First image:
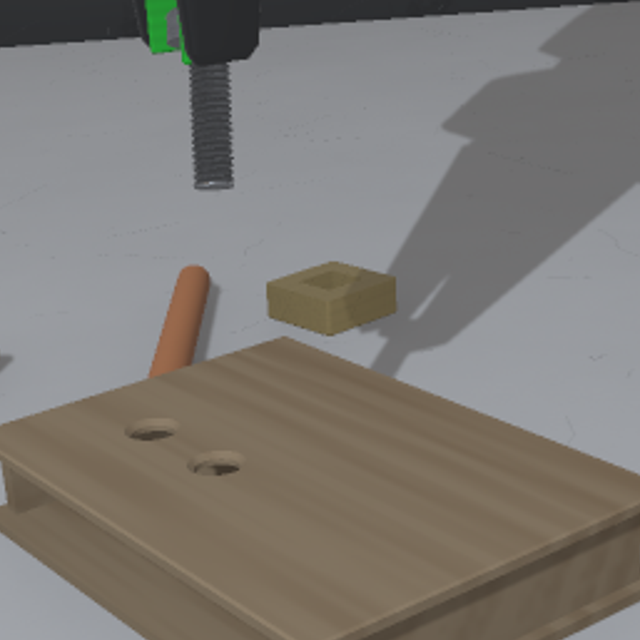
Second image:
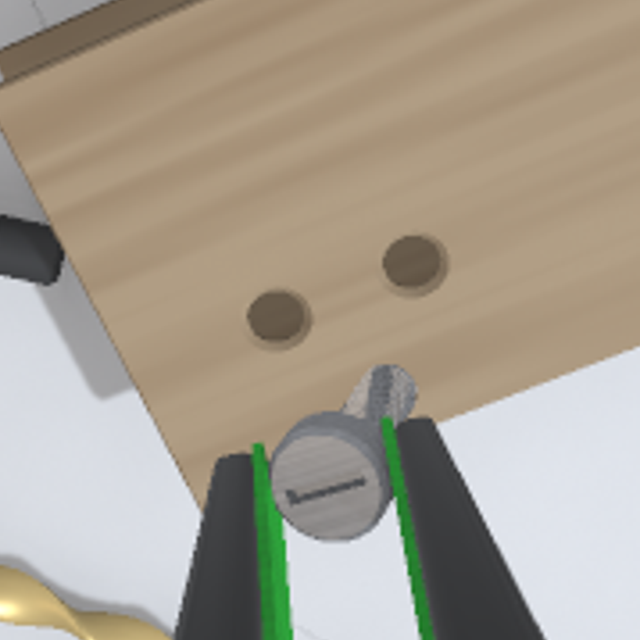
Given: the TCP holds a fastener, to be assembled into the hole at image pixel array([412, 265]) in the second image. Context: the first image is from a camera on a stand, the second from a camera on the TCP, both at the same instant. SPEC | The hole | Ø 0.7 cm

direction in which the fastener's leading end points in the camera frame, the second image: [0.33, -0.32, 0.89]
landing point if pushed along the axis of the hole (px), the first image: (235, 442)
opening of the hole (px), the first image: (216, 462)
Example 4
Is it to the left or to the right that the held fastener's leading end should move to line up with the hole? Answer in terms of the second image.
right
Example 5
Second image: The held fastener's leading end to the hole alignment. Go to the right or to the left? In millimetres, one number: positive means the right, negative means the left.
5.4
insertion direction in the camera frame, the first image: [0.07, 0.89, 0.44]
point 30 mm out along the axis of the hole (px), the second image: (442, 383)
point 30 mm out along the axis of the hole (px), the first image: (199, 265)
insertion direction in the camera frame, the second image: [0.00, -0.43, 0.90]
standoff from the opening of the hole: 38.8 mm
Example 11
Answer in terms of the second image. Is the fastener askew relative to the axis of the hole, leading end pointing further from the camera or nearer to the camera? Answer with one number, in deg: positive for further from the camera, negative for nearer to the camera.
10.4
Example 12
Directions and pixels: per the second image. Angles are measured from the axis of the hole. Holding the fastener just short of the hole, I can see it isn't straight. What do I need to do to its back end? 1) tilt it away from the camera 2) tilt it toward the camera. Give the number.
1
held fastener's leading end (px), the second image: (389, 390)
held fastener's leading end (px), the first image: (214, 188)
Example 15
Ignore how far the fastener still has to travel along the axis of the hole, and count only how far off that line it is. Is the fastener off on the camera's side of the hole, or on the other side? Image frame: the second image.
the camera's side
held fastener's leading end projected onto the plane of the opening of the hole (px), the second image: (359, 234)
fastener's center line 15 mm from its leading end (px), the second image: (351, 448)
